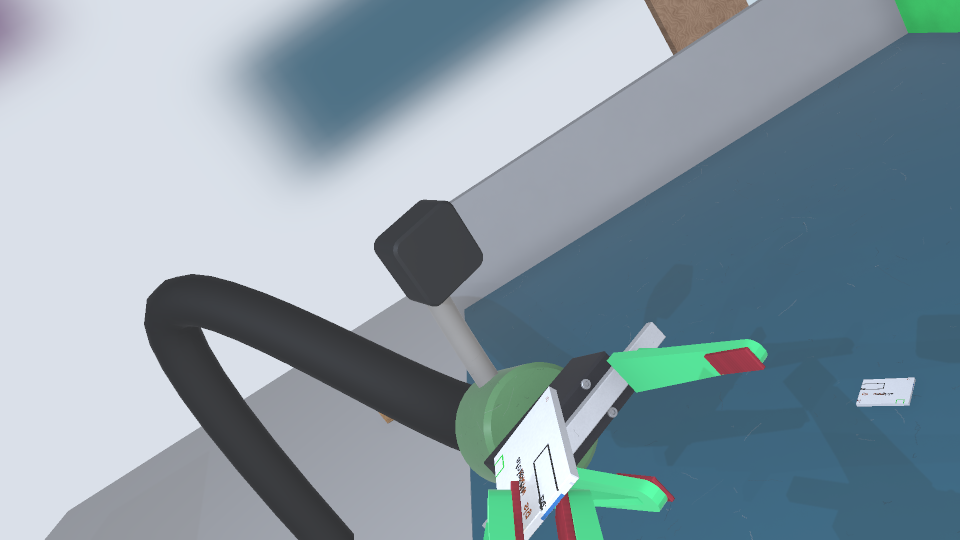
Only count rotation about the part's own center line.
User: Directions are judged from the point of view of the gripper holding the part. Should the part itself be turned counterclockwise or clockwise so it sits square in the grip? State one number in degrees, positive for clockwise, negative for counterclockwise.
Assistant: -32
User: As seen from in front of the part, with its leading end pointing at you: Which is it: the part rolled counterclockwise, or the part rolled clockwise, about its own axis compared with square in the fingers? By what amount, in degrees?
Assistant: 32° counterclockwise
